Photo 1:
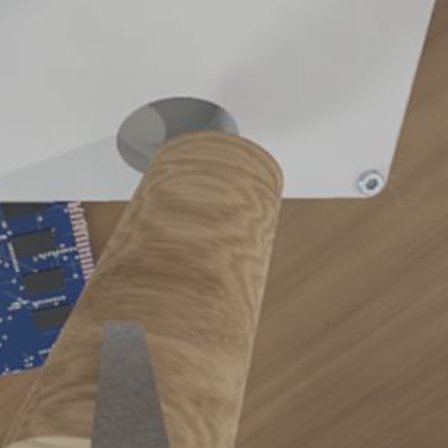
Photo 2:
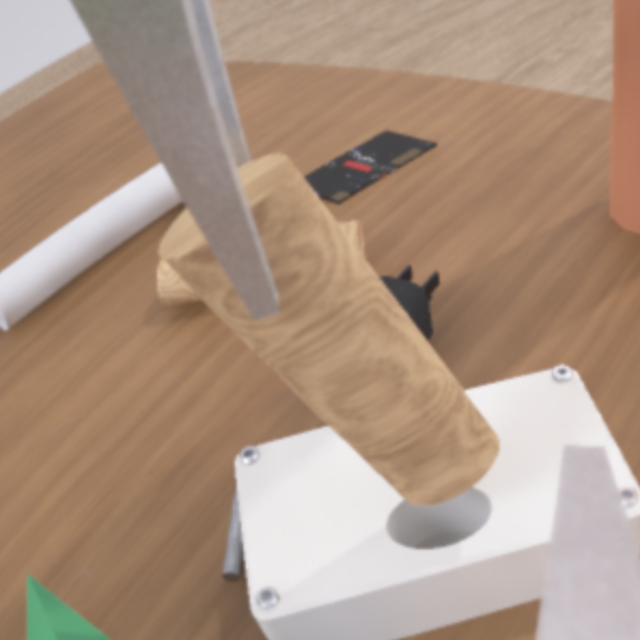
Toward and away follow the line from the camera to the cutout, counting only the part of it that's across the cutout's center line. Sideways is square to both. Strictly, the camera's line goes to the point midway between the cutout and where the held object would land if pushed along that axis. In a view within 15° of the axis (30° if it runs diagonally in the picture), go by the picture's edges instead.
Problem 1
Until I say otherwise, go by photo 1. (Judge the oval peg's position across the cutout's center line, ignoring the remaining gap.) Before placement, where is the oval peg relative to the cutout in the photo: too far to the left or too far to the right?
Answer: It's too far to the right.

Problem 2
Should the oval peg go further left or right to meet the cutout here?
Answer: left

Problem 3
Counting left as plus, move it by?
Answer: 4.4 mm

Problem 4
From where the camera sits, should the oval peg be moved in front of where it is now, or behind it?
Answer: in front

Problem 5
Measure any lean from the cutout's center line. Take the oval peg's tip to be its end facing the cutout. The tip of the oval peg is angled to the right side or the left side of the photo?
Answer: It is angled to the right side.

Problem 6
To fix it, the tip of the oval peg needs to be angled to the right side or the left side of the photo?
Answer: It needs to be angled to the left side.
